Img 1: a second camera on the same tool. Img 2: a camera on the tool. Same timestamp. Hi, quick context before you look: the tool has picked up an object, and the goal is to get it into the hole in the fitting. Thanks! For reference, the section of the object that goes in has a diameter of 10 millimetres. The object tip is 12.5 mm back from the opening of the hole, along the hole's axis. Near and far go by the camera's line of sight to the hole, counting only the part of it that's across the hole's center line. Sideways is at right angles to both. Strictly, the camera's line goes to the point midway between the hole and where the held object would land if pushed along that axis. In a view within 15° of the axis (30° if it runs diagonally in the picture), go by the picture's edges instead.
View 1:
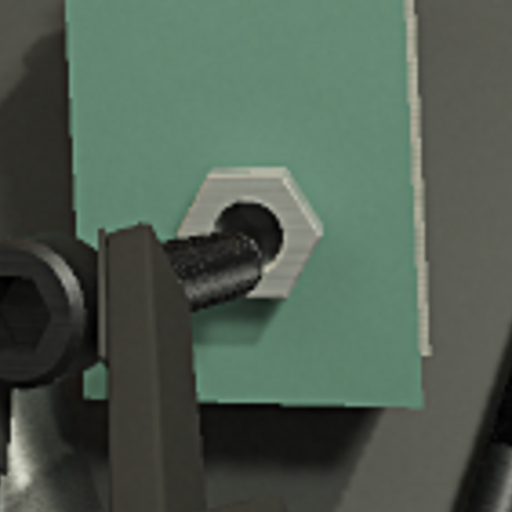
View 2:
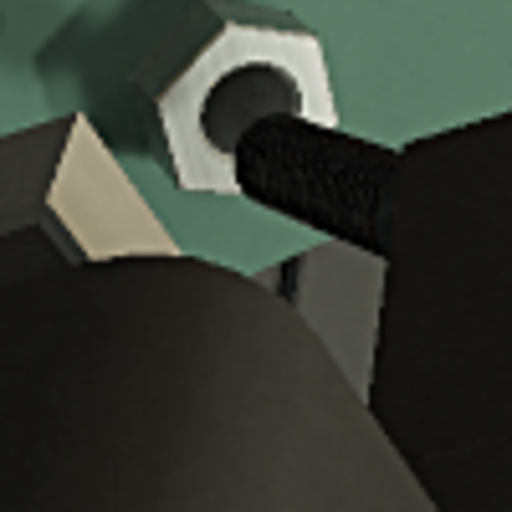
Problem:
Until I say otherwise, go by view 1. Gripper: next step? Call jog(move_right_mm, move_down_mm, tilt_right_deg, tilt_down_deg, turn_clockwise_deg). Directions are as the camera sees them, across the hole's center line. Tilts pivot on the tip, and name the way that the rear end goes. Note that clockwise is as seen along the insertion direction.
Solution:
jog(0.9, -2.1, 14, 5, 0)
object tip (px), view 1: (232, 264)
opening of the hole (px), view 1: (247, 236)
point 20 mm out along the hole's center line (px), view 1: (232, 259)
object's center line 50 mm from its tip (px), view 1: (80, 299)
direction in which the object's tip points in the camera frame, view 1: [0.48, 0.06, 0.88]
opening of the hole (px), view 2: (249, 113)
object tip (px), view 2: (273, 158)
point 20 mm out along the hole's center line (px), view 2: (321, 189)
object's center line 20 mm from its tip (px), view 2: (359, 192)
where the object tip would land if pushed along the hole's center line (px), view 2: (231, 112)
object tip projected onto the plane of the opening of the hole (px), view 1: (241, 249)
